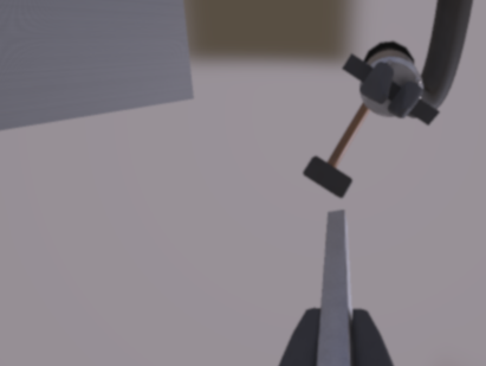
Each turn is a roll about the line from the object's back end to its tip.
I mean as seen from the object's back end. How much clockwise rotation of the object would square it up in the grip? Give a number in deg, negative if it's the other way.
11
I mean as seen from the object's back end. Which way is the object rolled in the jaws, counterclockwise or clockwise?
counterclockwise
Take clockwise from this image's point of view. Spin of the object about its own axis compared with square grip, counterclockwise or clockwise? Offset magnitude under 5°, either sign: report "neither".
counterclockwise
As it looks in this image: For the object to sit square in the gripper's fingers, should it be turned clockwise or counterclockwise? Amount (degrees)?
clockwise, 11°
